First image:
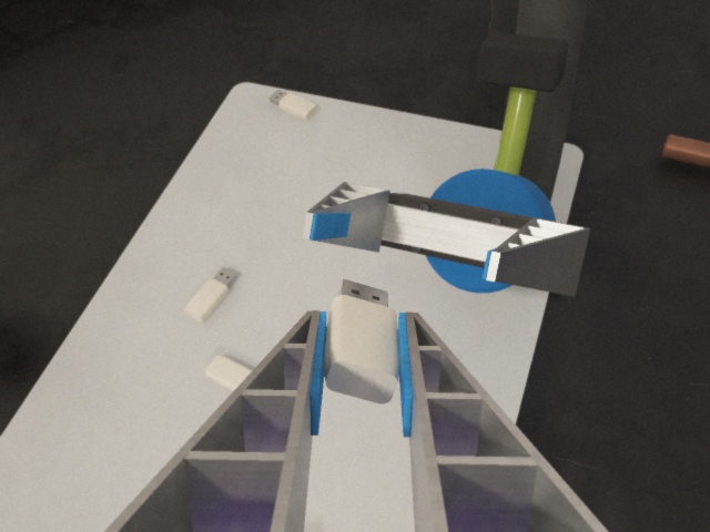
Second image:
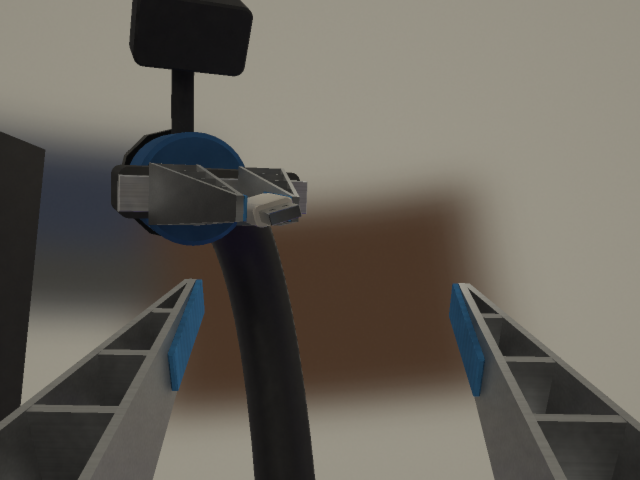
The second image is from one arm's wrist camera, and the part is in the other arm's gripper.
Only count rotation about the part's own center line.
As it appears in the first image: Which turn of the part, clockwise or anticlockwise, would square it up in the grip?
Anticlockwise

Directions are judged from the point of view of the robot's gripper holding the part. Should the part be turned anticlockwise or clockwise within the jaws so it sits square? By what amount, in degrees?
17 deg anticlockwise

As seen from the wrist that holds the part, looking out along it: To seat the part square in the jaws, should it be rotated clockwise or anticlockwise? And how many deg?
17 deg anticlockwise
